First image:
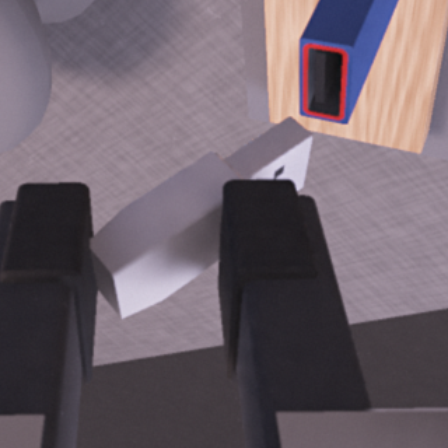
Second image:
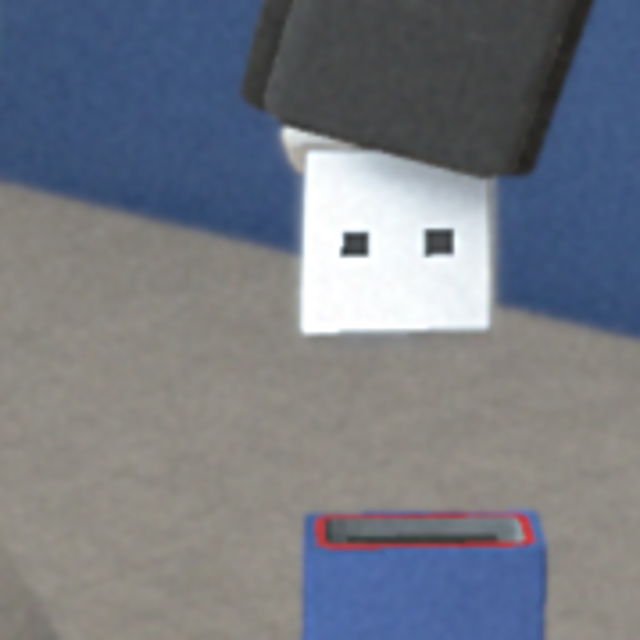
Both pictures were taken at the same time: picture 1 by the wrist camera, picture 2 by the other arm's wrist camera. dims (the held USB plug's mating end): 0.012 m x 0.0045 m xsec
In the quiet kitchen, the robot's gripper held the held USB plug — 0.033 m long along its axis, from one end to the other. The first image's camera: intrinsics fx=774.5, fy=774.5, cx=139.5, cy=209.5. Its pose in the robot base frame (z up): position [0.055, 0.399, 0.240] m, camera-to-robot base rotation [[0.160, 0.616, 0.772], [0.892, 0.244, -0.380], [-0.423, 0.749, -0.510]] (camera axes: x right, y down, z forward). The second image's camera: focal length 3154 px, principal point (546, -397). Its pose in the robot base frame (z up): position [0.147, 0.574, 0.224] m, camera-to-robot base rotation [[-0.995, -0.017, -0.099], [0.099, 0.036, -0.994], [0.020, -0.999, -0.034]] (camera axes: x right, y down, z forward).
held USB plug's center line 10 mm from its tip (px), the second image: (400, 187)
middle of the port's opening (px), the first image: (324, 83)

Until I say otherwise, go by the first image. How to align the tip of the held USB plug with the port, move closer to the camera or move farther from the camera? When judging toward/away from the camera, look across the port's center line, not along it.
closer

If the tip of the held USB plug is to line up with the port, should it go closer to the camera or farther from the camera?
closer
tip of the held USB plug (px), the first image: (297, 151)

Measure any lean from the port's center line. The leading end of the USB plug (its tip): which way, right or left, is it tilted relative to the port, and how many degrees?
Right, 28°
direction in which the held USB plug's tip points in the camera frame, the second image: [0.01, 0.89, -0.45]
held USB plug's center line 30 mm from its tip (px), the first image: (120, 271)
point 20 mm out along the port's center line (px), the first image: (278, 185)
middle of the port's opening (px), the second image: (423, 530)
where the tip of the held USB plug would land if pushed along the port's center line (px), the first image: (324, 92)
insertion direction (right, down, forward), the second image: [-0.02, 1.00, 0.03]
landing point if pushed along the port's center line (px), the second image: (395, 531)
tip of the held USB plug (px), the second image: (399, 341)
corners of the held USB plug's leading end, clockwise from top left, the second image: (300, 334), (491, 330), (495, 348), (308, 351)
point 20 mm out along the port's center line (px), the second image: (429, 218)

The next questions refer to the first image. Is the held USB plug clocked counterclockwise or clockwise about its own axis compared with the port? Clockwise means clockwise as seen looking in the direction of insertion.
clockwise

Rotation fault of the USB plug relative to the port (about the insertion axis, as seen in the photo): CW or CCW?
CW
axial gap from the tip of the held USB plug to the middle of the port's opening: 12.2 mm

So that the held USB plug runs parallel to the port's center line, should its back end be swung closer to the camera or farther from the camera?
closer

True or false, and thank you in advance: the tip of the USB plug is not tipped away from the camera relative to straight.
True
